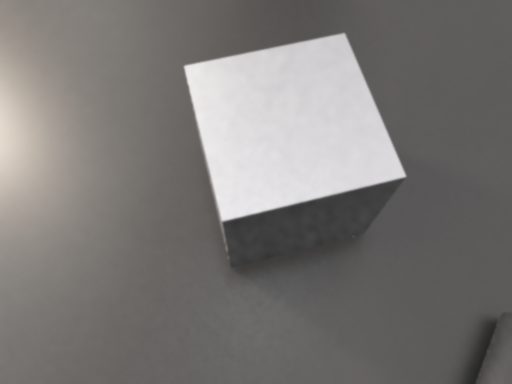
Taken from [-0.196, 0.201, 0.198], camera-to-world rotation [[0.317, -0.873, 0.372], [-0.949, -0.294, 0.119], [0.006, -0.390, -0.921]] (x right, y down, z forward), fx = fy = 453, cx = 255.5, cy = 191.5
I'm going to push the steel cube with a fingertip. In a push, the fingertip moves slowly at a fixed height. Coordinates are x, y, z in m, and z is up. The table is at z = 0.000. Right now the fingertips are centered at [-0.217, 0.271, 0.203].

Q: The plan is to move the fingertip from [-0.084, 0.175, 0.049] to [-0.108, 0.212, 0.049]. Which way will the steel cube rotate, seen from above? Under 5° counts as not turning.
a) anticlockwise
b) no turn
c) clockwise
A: b
